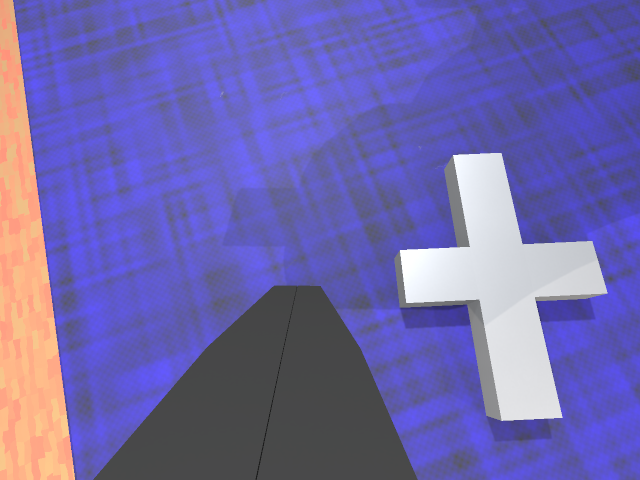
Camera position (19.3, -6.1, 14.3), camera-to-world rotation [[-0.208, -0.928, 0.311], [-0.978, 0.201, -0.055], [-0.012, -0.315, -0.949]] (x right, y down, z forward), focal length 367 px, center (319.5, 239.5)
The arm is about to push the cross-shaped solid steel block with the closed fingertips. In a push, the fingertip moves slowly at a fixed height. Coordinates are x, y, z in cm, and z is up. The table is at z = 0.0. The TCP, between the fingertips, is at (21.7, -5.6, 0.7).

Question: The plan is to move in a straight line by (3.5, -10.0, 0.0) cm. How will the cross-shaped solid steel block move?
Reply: It slides, and turns clockwise by about 50° (seen from above).

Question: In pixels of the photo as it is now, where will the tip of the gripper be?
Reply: (517, 165)

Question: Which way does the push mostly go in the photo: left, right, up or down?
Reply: right

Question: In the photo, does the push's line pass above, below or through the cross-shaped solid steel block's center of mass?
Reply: Above it
